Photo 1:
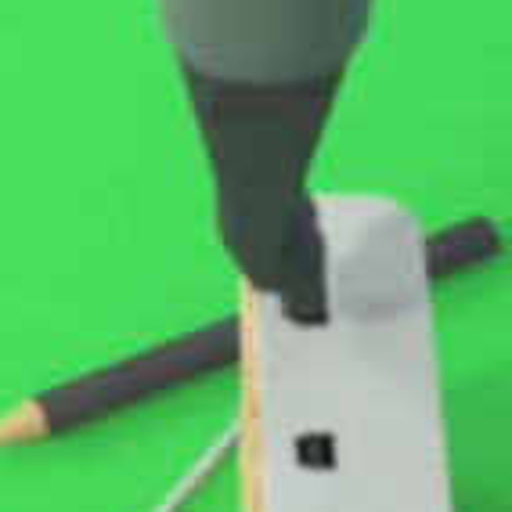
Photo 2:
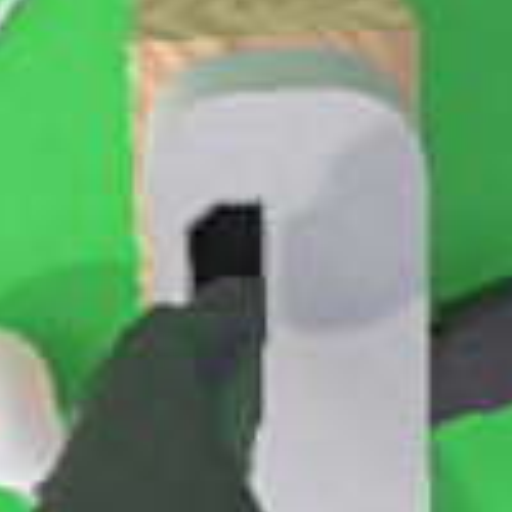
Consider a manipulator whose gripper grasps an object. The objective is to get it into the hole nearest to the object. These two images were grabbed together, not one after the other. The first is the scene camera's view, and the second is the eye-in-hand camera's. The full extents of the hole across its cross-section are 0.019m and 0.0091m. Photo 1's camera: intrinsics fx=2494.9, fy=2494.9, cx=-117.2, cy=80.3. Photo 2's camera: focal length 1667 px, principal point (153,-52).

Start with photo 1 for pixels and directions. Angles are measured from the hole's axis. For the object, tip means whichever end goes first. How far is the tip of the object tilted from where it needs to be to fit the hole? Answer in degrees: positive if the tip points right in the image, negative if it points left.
+21.8°

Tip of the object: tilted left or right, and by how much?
Right by 21.8°

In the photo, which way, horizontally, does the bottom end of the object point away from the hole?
Right

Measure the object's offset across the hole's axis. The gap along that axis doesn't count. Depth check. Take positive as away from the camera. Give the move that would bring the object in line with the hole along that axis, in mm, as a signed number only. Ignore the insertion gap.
+4.4
